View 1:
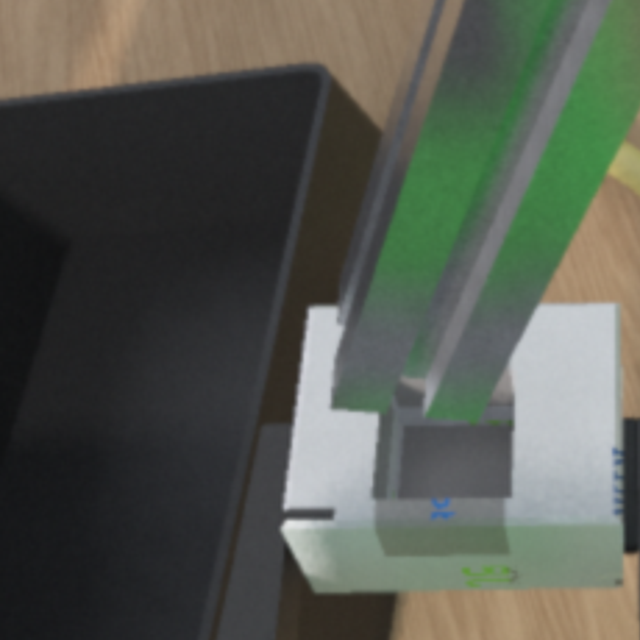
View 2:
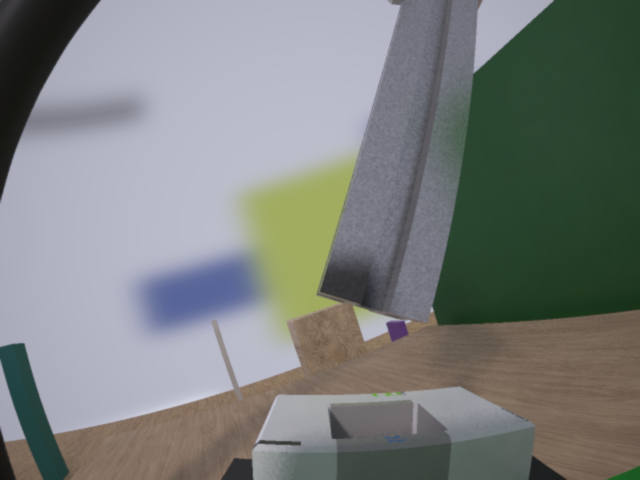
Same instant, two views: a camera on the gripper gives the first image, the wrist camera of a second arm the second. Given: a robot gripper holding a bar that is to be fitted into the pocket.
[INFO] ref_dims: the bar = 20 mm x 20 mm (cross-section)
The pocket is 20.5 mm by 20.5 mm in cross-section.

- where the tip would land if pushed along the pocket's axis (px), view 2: (364, 415)

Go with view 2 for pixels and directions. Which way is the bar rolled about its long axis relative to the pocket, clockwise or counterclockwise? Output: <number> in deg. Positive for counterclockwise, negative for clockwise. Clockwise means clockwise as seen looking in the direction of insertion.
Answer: 1.8
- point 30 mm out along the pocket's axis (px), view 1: (422, 340)

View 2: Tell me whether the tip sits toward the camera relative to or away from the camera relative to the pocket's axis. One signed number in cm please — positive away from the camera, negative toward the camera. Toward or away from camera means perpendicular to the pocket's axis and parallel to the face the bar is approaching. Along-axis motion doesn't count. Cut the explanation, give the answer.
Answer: 0.22

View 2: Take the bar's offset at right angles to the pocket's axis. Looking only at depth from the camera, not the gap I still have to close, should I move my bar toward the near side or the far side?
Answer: Toward the near side.
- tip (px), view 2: (365, 308)

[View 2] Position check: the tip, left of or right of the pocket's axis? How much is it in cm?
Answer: left, 0.34 cm

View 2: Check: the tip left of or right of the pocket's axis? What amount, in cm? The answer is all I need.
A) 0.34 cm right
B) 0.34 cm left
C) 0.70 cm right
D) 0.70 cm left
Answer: B
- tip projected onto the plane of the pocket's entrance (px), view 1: (426, 416)
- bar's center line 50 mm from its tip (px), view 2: (417, 101)
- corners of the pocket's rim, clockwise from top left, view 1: (382, 371), (516, 369), (511, 497), (370, 499)

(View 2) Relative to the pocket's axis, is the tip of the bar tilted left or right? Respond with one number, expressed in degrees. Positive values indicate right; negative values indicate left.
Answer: -16.8

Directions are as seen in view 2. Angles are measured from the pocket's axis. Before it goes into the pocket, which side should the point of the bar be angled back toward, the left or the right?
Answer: It should be angled back toward the right.
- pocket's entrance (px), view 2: (381, 418)

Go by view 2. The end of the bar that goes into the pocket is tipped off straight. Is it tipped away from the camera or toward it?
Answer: toward

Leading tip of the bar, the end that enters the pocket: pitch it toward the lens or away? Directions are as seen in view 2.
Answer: Away
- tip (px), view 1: (408, 348)
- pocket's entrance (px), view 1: (445, 433)
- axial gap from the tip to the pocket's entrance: 2.23 cm
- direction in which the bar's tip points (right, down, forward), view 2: [-0.29, 0.94, -0.19]
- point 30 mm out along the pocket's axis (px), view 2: (381, 268)
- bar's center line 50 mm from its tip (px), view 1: (486, 150)

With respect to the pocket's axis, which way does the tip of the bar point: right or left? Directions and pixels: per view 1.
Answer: left

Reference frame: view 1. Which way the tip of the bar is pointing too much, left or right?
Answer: It points too much to the left.

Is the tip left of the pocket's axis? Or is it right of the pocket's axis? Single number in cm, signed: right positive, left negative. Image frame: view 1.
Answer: -0.21

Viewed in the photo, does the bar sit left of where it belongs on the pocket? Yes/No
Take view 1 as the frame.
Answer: Yes
